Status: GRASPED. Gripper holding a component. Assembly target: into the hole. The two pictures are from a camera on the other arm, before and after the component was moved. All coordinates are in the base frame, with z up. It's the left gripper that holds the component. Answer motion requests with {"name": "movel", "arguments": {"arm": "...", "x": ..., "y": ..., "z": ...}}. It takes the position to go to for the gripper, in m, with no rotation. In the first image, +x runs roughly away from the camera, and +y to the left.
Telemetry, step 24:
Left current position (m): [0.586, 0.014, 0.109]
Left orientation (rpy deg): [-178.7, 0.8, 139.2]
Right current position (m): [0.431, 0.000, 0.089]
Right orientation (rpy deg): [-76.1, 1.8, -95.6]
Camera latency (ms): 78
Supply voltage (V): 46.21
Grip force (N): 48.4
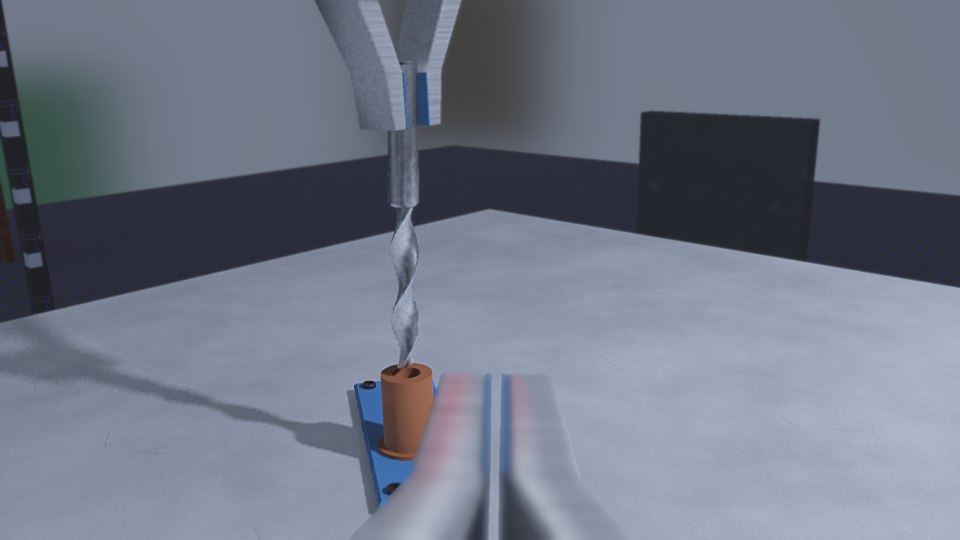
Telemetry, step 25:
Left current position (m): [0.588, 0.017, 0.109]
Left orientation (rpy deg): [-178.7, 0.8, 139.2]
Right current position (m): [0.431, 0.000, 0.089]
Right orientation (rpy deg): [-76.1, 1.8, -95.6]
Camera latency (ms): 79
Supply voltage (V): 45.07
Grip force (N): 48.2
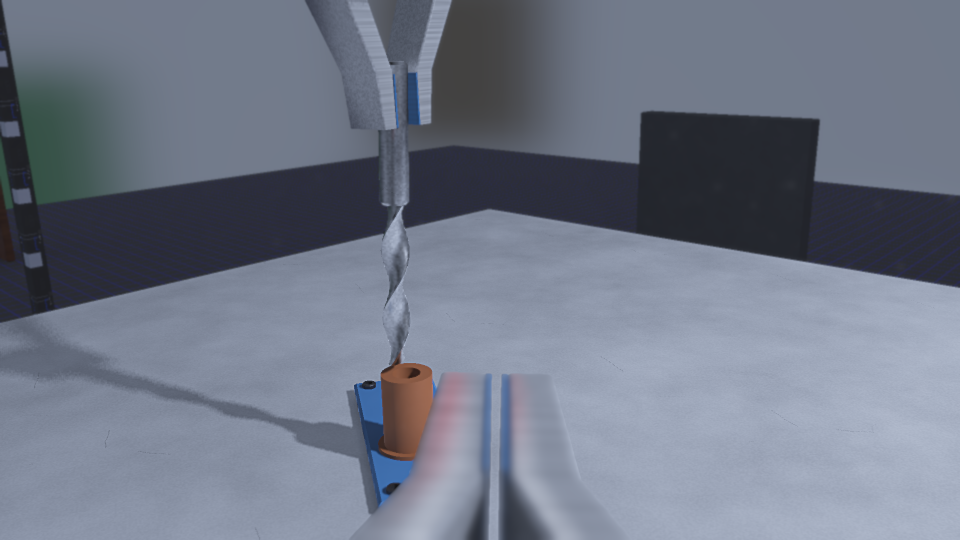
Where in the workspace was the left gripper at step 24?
[0.586, 0.014, 0.109]

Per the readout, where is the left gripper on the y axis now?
0.017

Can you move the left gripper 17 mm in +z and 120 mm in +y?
{"name": "movel", "arguments": {"arm": "left", "x": 0.588, "y": 0.137, "z": 0.126}}
